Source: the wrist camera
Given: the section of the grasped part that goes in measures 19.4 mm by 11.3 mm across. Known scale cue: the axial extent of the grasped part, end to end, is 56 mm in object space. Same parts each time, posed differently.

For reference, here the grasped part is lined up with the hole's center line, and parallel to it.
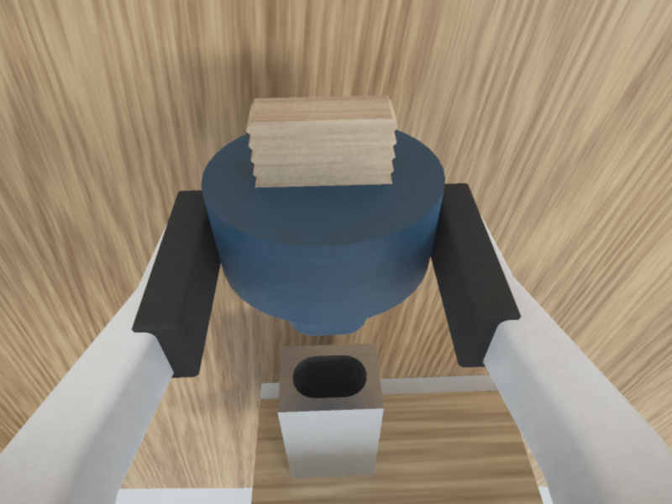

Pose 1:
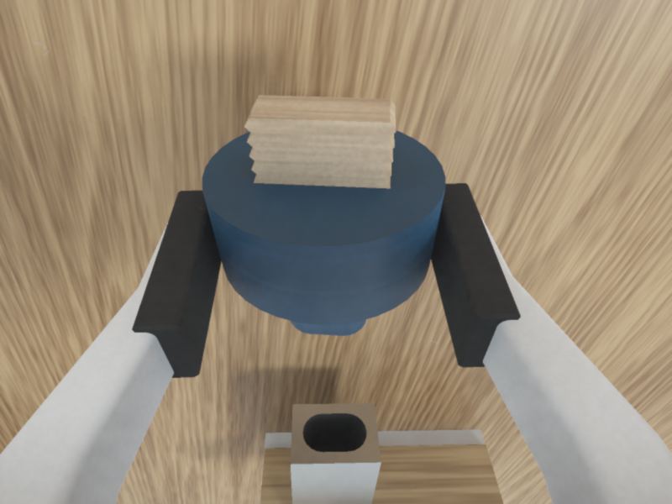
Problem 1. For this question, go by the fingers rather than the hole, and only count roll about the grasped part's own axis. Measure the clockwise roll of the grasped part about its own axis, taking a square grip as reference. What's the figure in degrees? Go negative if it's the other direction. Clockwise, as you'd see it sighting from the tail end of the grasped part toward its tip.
6
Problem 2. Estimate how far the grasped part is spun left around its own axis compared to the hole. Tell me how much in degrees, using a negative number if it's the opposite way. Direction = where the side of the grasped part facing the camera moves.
6
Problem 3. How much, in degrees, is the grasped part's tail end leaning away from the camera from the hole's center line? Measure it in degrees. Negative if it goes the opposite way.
-5
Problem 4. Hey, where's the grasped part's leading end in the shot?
[328, 317]
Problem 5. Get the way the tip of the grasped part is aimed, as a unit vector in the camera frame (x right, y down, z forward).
[0.01, 0.71, 0.71]

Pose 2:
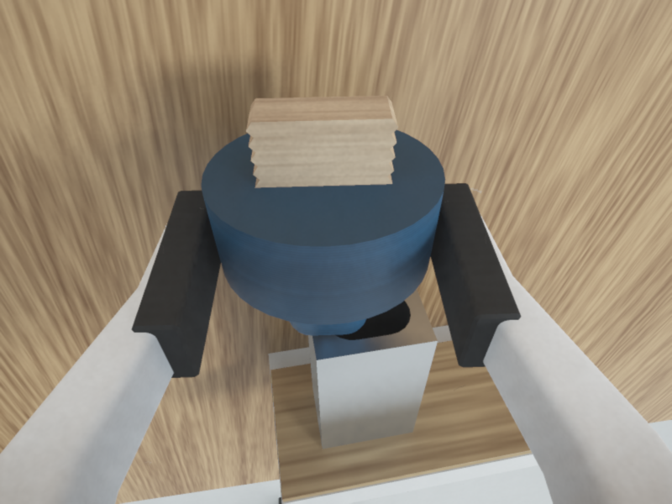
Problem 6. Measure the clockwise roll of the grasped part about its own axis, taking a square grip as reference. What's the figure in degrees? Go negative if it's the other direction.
0
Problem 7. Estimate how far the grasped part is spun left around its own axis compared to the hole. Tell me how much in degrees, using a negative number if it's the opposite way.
8
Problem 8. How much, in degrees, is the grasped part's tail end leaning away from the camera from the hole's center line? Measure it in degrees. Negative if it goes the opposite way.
0
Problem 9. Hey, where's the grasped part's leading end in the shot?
[327, 317]
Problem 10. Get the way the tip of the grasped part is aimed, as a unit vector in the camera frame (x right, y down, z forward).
[0.01, 0.70, 0.71]

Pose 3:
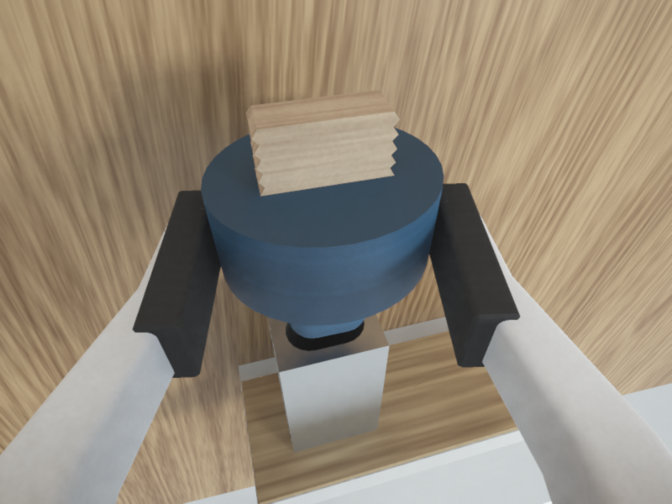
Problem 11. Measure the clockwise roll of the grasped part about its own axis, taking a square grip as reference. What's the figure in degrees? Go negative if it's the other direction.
-12
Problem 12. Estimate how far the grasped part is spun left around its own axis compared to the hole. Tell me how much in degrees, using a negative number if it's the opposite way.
1
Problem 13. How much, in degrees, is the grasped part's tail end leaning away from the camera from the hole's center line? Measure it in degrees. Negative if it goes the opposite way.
0
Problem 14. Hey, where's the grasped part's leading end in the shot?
[327, 317]
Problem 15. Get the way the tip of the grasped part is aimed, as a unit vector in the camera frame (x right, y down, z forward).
[0.00, 0.70, 0.71]

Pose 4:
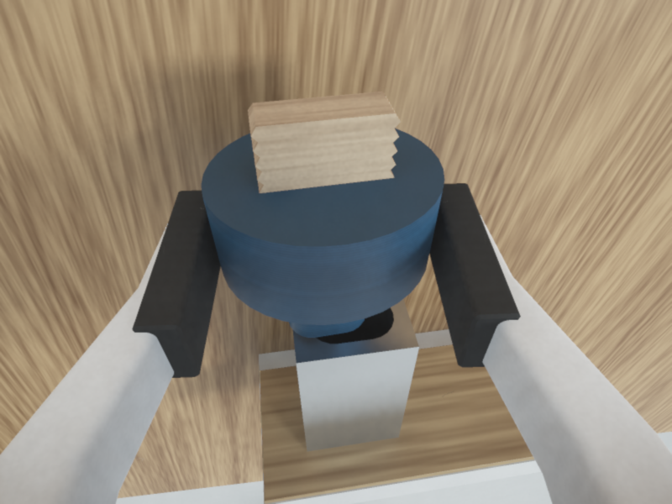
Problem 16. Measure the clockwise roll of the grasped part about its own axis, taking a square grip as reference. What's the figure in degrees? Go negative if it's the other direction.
-9
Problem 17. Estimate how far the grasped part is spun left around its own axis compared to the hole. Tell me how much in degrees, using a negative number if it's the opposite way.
-2
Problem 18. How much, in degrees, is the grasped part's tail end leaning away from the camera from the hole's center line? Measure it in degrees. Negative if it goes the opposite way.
0
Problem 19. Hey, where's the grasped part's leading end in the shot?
[327, 317]
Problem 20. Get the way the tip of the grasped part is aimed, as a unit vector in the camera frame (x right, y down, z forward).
[0.00, 0.71, 0.71]

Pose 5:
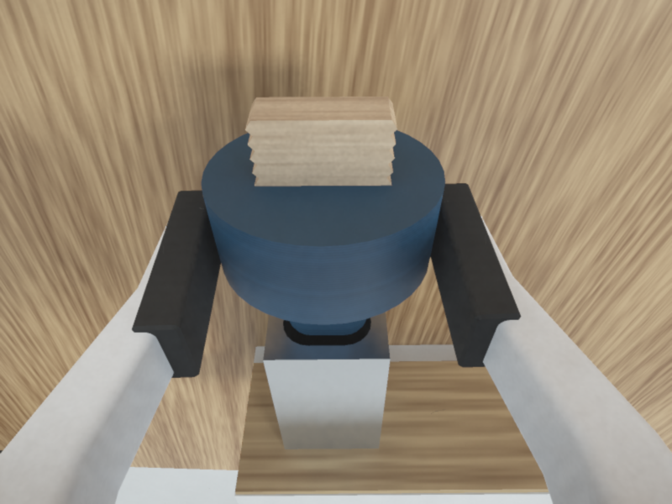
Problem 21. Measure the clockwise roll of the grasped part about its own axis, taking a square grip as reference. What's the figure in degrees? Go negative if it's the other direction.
2
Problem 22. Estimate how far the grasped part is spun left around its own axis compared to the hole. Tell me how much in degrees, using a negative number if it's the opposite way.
0
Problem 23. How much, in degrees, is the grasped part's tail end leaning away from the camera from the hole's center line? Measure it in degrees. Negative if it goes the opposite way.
0
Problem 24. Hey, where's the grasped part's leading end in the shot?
[327, 317]
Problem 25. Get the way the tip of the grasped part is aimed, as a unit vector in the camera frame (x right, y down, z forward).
[0.01, 0.71, 0.71]

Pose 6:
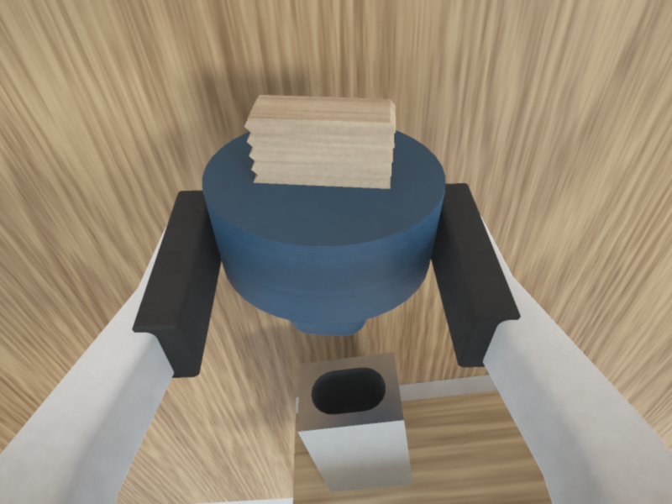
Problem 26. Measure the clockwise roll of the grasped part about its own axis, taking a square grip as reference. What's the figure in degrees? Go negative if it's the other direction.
7
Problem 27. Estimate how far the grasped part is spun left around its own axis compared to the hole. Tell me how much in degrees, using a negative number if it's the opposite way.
7
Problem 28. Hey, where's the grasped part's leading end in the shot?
[328, 317]
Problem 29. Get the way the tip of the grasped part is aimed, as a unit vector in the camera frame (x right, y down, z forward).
[0.01, 0.71, 0.71]

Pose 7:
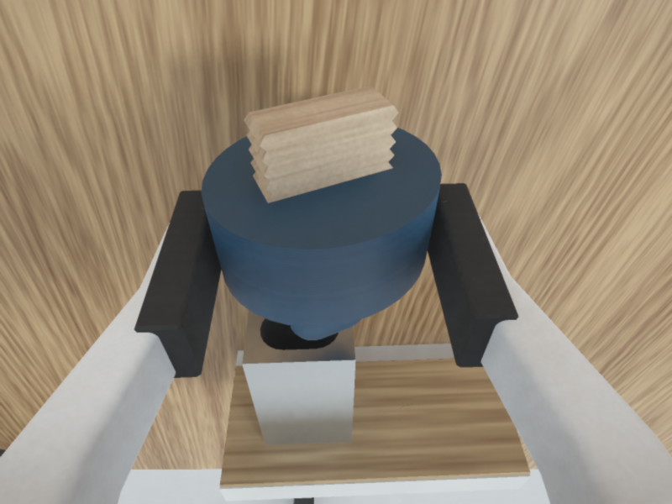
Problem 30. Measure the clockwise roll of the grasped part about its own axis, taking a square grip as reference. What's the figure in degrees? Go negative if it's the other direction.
-23
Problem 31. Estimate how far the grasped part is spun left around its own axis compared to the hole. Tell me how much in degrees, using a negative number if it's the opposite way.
-23
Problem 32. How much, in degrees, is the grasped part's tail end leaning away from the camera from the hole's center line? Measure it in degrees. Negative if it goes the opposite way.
0
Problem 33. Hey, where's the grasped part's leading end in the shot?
[327, 316]
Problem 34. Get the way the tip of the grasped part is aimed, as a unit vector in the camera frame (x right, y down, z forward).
[0.00, 0.70, 0.71]
